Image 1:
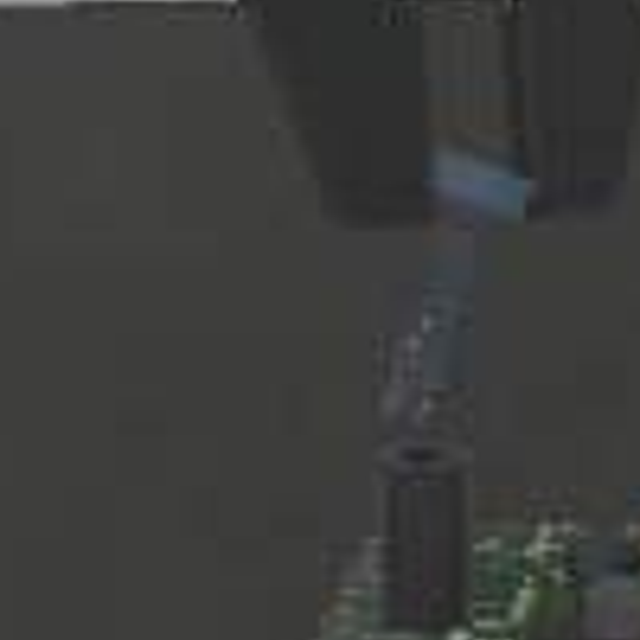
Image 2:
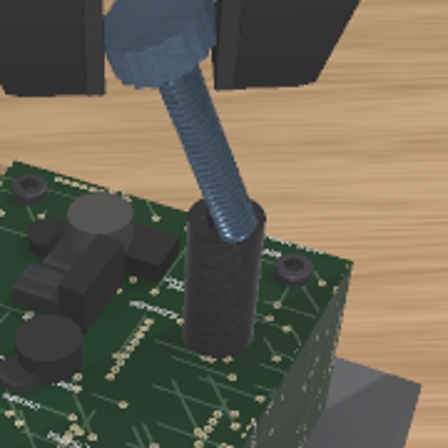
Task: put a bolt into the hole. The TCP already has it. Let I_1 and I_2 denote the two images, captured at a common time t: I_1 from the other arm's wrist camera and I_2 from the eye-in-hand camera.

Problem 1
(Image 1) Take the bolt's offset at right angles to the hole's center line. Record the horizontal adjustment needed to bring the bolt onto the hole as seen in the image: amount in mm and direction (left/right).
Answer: 2 mm right

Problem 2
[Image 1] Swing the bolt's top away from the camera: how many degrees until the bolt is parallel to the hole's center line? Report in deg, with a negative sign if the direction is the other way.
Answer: -10

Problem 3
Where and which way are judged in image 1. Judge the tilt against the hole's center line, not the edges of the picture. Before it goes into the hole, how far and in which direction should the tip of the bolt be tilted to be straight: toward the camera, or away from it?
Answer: 10° away from the camera

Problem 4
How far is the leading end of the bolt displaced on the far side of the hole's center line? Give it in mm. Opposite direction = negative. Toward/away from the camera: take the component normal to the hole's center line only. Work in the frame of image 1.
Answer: +4

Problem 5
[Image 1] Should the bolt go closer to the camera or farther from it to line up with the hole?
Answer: Closer

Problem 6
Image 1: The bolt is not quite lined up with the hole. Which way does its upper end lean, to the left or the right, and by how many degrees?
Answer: To the right, 19°
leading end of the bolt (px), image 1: (398, 418)
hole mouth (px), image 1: (423, 455)
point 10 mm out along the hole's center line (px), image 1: (421, 343)
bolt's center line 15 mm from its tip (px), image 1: (452, 258)
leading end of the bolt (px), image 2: (238, 228)
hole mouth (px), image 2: (226, 217)
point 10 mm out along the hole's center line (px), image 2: (233, 125)
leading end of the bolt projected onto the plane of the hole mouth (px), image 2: (236, 247)
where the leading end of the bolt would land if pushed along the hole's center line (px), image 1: (398, 443)

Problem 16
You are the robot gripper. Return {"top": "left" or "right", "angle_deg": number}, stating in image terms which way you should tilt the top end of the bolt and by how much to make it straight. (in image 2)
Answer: {"top": "right", "angle_deg": 21}

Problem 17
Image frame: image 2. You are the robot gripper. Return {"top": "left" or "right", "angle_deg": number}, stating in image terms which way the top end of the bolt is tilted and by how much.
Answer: {"top": "left", "angle_deg": 21}
